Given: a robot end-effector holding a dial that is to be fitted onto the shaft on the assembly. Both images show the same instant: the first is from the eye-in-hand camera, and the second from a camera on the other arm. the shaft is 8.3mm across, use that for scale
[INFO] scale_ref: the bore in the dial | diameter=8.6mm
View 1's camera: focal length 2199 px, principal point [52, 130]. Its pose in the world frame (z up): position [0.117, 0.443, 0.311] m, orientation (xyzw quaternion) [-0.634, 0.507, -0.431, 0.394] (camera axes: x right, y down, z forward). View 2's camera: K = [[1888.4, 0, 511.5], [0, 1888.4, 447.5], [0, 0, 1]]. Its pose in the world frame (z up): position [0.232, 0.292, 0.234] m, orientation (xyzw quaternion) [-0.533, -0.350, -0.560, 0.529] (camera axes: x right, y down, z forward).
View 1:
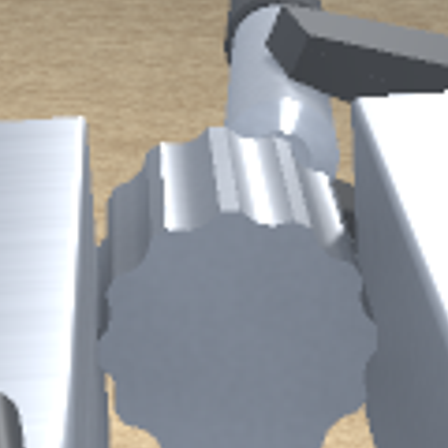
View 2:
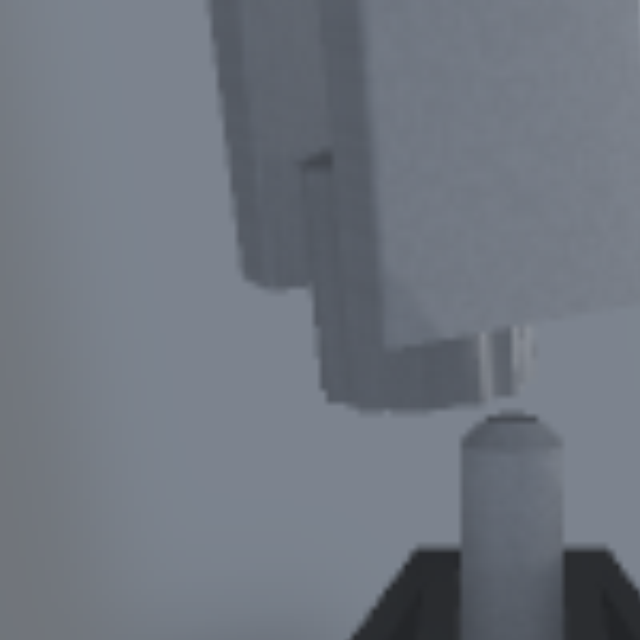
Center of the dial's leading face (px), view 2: [429, 382]
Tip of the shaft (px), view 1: [280, 162]
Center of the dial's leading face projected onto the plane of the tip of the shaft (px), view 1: [223, 238]
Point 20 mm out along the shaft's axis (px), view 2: [512, 165]
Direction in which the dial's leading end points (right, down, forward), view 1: [0.03, -0.28, 0.96]
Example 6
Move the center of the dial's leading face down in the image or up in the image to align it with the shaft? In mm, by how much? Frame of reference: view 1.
Up, 5.6 mm
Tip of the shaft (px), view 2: [512, 418]
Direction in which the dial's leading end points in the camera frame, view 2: [0.07, 0.95, 0.30]
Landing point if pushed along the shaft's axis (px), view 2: [429, 415]
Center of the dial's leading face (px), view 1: [223, 247]
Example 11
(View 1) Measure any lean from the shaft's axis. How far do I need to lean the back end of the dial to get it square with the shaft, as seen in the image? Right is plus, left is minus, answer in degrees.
-4°
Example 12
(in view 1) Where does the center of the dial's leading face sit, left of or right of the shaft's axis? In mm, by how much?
Left, 3.9 mm
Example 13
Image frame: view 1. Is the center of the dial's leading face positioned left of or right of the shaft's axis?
Left
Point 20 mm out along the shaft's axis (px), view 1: [282, 225]
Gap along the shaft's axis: 2.6 mm
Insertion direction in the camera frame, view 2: [0.00, 0.98, 0.20]
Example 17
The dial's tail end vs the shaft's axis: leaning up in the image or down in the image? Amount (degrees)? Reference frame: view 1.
Down, 6°
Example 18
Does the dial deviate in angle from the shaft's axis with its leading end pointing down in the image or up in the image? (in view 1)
Up
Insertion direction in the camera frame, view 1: [0.09, -0.18, 0.98]
